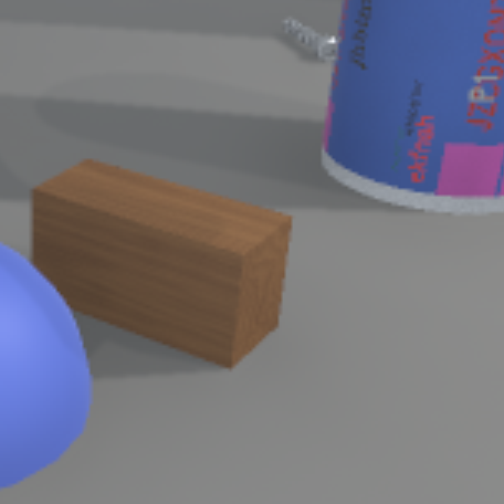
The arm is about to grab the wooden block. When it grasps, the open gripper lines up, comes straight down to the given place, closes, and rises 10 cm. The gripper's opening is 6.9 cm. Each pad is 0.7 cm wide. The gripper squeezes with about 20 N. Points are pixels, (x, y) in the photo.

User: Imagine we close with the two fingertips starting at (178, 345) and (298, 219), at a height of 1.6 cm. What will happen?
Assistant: It's held firmly, and lifts cleanly.
